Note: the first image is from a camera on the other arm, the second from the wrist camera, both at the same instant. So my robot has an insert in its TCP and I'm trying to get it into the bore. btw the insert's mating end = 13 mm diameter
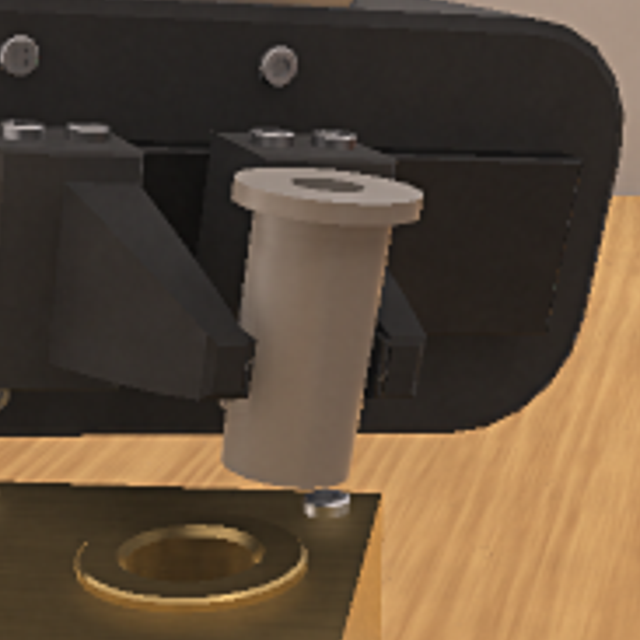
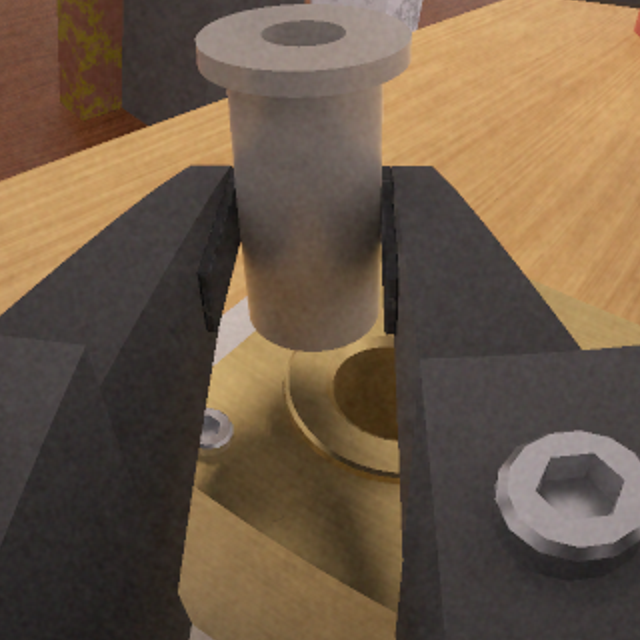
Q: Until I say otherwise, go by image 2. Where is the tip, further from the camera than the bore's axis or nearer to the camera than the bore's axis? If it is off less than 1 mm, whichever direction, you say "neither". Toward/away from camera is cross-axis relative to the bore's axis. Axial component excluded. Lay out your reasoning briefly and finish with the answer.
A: Image 2: tip at (313, 307), bore at (395, 385)
Image 1: tip at (284, 465), bore at (189, 552)
Let g be the gap along the axis, d the offset away from image 2's camera, and s the offset to the right in image 2
s ≈ -10.0 mm
In image 2 it looks 5.3 mm out along the axis: 0.67 g + 0.74 d + 0.07 s = 5.3
In image 1 it looks 8.5 mm out along the axis: 0.92 g - 0.38 d - 0.07 s = 8.5
Solving: g = 8.6 mm, d = 0.3 mm
=> neither
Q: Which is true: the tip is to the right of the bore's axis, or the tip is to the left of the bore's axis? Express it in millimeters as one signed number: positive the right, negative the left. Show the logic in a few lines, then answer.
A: Tip at (313, 307), bore at (395, 385)
Gap along the axis ≈ 8.6 mm
Pushed straight in, it lands at (305, 363)
Its miss has a component of 93.5 px to the left
Scale that way ≈ 9.35 px/mm
Offset = 93.5 / 9.35 = 10.0 mm
=> -10.0
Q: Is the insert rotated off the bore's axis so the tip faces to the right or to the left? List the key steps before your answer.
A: Tip at (313, 307)
20 mm back along its center line: (306, 128)
If it were straight, that would be at (341, 135)
The difference has a component of 36.5 px to the left
At about 11.67 px/mm, that's 36.5 / 11.67 = 3.1 mm
Its tail end leans asin(3.1 / 20) = 9° that way, so its tip points to the right
=> Right
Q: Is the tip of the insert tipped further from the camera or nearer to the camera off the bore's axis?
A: Nearer
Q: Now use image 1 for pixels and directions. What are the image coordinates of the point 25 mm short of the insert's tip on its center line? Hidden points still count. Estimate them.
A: (321, 222)
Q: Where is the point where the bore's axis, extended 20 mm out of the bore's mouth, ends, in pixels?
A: (181, 367)
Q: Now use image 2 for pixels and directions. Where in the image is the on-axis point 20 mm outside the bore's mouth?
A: (436, 242)
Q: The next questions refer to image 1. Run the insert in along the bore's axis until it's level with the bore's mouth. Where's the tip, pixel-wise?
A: (285, 543)
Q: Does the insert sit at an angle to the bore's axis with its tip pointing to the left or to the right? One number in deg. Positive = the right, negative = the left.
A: -9
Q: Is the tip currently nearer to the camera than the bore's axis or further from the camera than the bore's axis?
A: Further
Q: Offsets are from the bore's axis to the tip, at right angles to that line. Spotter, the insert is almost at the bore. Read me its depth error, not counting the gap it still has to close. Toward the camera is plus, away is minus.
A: -1.7 mm
